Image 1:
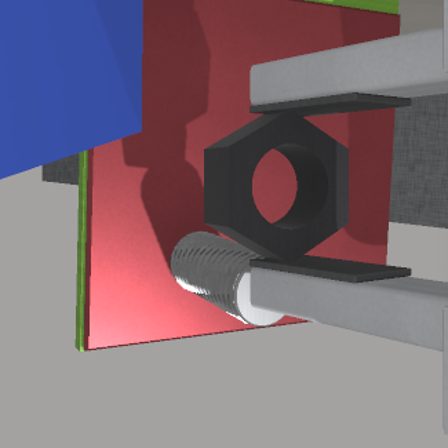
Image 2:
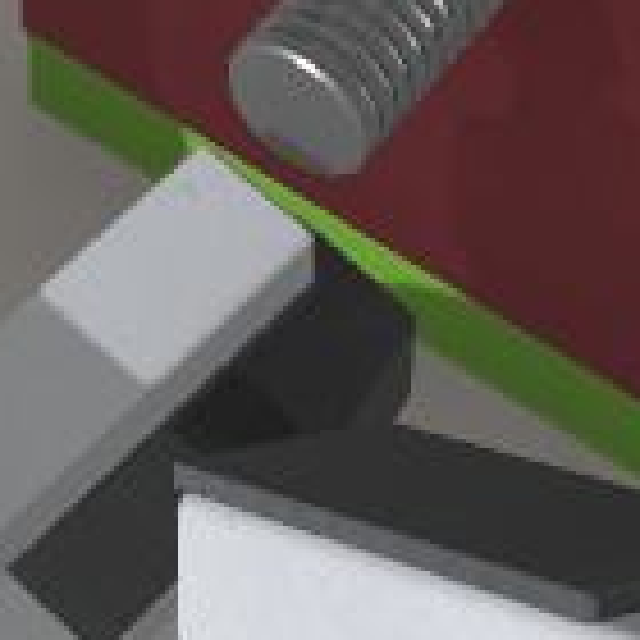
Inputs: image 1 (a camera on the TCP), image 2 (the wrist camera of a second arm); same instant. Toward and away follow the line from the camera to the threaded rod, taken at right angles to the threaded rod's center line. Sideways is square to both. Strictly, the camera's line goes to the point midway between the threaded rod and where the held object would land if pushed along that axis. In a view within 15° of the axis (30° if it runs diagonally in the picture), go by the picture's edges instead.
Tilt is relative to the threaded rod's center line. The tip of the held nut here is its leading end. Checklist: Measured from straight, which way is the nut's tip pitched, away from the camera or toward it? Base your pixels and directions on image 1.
The tip is pitched 7° away from the camera.

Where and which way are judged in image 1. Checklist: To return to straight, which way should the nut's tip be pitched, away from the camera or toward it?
The tip should be pitched 7° toward the camera.

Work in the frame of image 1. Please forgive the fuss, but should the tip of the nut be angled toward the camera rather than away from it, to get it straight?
Yes

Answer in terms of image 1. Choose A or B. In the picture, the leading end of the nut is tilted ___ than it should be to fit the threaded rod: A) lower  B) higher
A

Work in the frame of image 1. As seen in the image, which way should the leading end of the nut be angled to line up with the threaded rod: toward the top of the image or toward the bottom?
top

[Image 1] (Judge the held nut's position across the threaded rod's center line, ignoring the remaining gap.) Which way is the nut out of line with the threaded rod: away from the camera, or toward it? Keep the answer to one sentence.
It is out of line toward the camera.

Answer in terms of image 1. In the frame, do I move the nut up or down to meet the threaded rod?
down

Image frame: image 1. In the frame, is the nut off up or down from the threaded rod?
up

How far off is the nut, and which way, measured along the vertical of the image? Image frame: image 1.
21 mm toward the top
